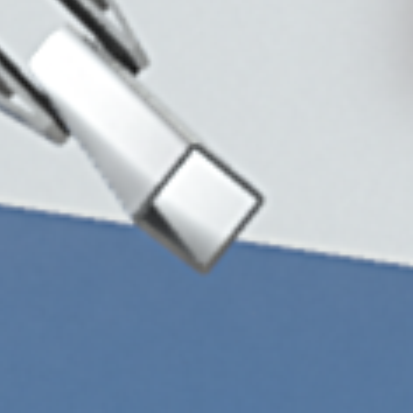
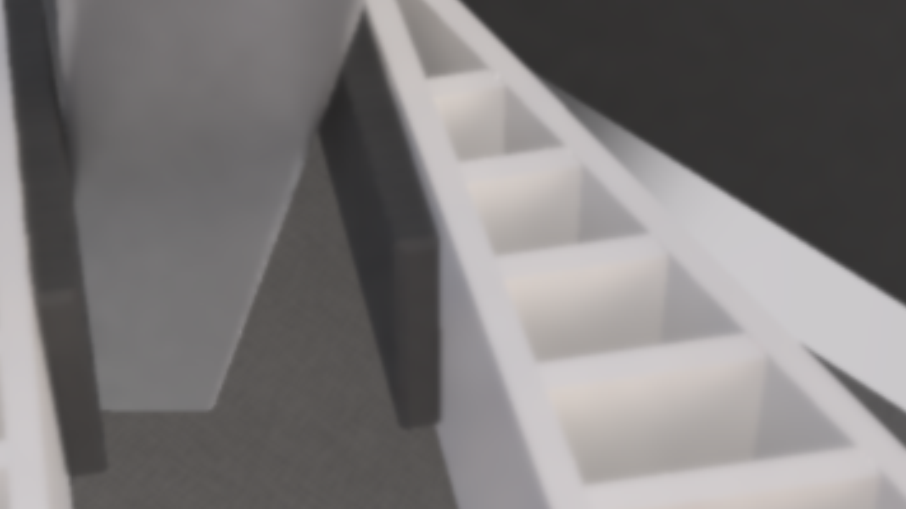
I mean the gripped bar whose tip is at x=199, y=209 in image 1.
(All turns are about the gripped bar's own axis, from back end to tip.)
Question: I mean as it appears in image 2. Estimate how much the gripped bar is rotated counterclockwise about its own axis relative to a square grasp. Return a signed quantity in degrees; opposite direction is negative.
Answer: -9

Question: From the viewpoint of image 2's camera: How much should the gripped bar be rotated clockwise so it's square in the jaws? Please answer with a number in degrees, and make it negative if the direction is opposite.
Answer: -9

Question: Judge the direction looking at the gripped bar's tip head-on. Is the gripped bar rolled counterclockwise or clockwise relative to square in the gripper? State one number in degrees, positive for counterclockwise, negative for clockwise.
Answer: 9

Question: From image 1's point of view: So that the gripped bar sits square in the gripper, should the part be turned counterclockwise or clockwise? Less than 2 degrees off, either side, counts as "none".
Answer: Clockwise
